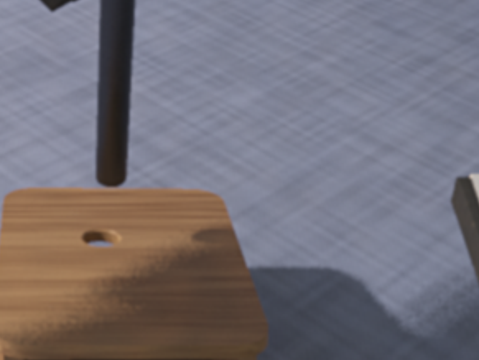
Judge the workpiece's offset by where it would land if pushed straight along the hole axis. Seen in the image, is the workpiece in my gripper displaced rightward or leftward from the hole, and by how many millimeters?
Rightward, 1.5 mm

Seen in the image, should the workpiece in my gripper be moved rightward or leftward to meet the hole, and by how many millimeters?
Leftward, 1.5 mm

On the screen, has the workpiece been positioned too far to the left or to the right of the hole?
It has been positioned too far to the right.

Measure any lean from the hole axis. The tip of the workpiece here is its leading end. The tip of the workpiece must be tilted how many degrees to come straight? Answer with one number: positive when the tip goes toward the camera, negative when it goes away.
+22°

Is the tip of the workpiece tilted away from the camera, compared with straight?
Yes

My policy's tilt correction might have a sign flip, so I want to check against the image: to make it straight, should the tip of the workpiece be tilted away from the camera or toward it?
The tip should be tilted toward the camera.
